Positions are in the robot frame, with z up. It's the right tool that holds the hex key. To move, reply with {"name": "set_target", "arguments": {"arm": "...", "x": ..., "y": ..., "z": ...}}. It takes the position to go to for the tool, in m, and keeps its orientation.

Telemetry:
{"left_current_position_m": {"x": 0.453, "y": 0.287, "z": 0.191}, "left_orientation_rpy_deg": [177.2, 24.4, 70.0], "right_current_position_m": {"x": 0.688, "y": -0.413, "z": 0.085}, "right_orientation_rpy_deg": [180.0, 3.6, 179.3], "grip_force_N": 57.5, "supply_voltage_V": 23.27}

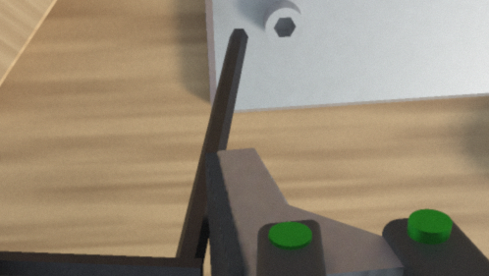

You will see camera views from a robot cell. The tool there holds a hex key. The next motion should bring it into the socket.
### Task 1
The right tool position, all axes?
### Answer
{"x": 0.688, "y": -0.413, "z": 0.085}
